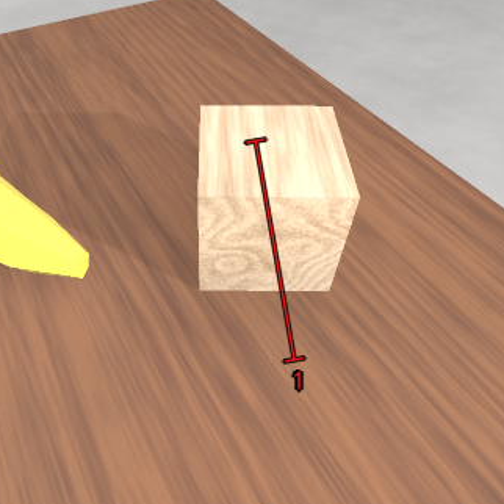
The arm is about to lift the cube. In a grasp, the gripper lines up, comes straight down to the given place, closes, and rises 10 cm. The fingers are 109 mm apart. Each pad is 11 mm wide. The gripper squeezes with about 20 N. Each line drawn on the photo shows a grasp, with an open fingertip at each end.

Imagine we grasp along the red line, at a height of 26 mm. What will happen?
It's held firmly, and lifts cleanly.
